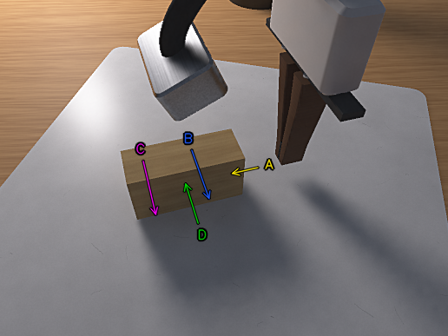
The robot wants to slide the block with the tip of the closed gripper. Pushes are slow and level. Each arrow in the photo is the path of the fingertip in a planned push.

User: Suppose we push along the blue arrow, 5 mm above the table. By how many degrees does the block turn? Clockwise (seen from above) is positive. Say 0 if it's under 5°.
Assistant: 46
